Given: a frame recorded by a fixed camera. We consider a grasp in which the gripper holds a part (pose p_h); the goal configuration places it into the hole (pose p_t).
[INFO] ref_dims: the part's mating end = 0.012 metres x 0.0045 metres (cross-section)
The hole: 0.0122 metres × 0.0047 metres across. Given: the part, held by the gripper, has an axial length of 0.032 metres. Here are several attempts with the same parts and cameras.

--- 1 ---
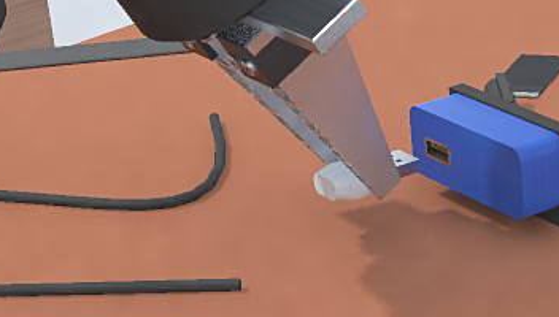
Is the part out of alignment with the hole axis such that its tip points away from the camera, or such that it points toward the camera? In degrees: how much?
0°
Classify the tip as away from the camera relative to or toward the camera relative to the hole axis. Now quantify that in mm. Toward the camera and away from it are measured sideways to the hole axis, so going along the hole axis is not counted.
0.0 mm
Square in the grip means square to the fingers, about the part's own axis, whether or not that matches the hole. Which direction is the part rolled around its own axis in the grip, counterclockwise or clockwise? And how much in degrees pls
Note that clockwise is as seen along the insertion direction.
0°
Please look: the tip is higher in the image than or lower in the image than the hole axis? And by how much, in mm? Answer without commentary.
0.0 mm

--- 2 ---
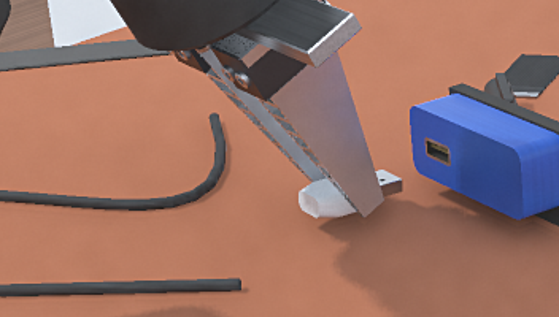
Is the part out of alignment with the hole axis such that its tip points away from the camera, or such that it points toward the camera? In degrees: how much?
0°
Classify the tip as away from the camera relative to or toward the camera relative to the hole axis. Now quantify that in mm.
Away, 14.3 mm
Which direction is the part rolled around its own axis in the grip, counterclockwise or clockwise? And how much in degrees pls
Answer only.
0°
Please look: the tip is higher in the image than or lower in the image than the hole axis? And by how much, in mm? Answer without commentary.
Lower, 4.5 mm

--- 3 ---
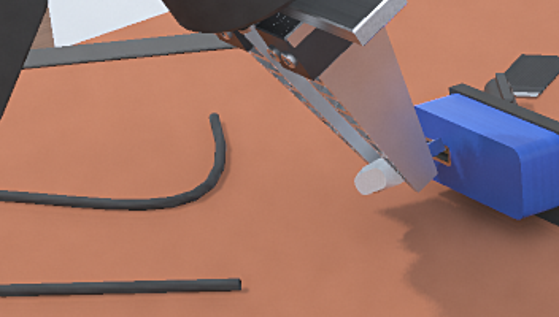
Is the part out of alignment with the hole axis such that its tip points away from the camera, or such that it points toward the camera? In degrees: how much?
Away, 18°
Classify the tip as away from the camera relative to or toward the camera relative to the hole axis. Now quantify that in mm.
Toward, 0.7 mm
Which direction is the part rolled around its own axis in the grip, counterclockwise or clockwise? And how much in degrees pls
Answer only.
Counterclockwise, 27°
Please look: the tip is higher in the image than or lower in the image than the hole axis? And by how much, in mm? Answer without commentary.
Higher, 1.6 mm

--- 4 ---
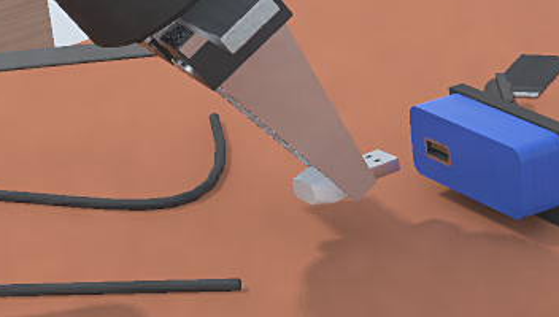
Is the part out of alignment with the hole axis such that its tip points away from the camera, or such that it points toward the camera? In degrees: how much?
Toward, 1°
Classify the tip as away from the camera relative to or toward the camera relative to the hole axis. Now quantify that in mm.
Toward, 3.5 mm
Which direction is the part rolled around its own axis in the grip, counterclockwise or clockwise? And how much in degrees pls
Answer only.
Clockwise, 2°
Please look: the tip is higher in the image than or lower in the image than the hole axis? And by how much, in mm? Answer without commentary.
Higher, 2.2 mm
